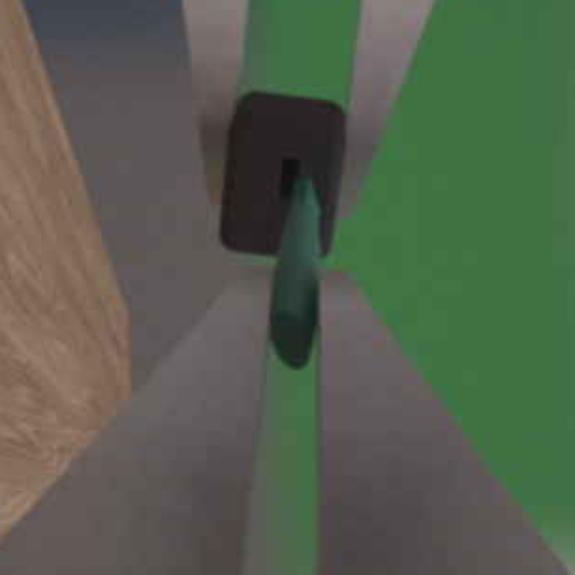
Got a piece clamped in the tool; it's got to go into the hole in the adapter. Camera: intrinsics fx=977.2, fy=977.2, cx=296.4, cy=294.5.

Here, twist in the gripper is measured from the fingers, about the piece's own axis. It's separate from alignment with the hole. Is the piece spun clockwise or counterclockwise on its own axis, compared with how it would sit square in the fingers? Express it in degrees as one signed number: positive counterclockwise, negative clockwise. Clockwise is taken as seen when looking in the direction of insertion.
20

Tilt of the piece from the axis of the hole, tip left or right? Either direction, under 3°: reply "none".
none

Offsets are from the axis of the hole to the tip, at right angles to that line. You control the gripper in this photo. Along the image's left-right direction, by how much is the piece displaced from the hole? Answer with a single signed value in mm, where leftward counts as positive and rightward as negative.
-3 mm

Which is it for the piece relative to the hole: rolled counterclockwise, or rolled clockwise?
Counterclockwise

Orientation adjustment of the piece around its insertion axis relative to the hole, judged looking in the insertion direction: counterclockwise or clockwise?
clockwise

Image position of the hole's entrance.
(288, 178)

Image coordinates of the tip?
(307, 193)

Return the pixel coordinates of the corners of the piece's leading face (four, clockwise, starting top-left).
(297, 180), (308, 177), (317, 206), (306, 209)

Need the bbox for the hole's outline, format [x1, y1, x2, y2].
[277, 157, 300, 199]

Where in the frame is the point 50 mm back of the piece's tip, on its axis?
(292, 319)

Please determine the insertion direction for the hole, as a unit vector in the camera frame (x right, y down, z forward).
[0.03, -0.39, 0.92]

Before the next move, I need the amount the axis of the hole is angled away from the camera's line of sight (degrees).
16°

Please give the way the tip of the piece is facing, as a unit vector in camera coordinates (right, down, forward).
[0.04, -0.39, 0.92]

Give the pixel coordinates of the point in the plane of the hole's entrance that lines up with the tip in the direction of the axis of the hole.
(308, 176)

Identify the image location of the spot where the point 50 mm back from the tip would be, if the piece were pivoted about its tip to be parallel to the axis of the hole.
(300, 320)

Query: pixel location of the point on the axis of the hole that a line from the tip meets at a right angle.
(286, 196)
